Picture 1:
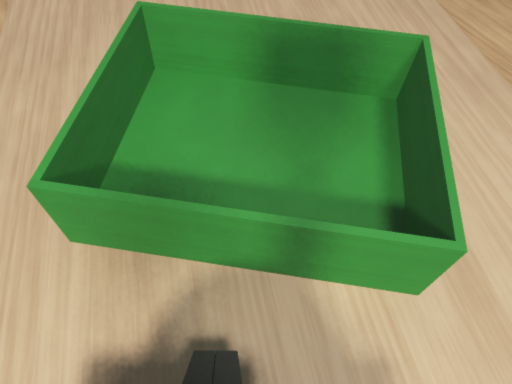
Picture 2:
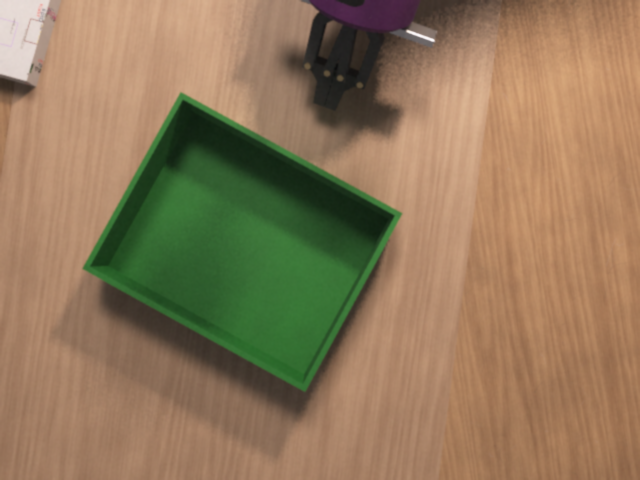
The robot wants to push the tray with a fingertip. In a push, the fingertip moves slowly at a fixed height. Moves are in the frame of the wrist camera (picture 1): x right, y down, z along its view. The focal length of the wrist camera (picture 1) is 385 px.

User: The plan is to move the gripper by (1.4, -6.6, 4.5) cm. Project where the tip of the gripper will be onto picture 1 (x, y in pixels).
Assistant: (251, 198)

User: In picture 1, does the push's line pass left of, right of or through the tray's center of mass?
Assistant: Through it

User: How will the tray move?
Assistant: It slides along with almost no turn.

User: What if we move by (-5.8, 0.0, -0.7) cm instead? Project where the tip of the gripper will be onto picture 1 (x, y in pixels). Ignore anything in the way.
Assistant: (63, 370)

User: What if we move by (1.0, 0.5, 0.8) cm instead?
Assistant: (240, 366)

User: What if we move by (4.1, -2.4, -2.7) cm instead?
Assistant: (329, 328)

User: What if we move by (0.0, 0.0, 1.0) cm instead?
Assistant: (218, 352)
